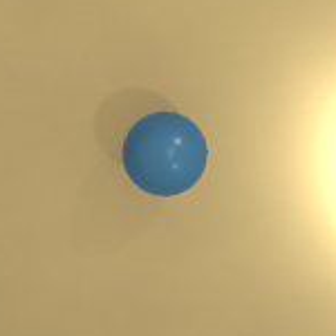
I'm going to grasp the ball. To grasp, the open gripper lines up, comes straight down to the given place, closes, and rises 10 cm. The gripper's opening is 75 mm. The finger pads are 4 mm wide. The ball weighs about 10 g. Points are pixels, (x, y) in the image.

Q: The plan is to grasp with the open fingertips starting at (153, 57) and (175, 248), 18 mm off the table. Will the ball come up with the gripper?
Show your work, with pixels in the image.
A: Way in: clear.
The fingers overlap it by 14 mm from their tips.
Width at the pads: 31 mm
Once gripped, the pads press on it about 10° from head-on.
Weight: about 10 g
Center of mass: (164, 154), 0 mm horizontally from the middle of where it's gripped
The pads can hold that.
Answer: Yes
